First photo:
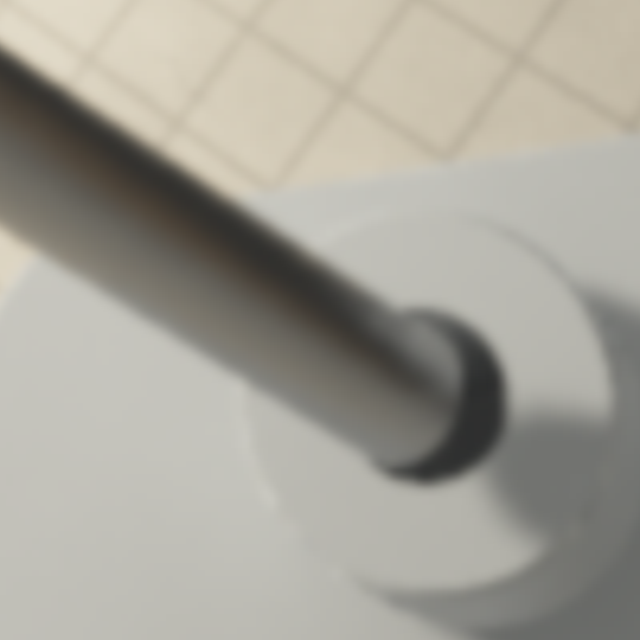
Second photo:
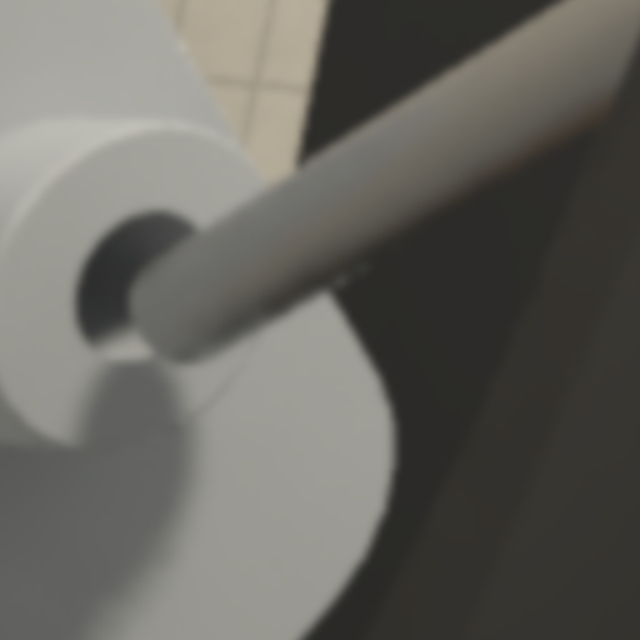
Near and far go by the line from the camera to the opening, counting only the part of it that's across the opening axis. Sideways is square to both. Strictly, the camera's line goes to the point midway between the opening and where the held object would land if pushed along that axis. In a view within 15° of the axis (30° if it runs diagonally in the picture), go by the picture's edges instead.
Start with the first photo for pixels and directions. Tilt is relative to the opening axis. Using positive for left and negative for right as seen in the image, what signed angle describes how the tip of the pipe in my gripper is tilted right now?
-21°
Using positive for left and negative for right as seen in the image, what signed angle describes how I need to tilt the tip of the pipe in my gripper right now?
21°
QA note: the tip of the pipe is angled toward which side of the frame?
Right
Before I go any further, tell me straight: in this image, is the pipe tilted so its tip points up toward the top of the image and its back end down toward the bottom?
No
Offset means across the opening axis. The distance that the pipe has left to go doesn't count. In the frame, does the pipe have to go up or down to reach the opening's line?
It has to go up in the frame.
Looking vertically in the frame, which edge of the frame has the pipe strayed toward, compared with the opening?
The bottom edge
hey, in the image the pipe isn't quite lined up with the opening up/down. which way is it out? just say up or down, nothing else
down
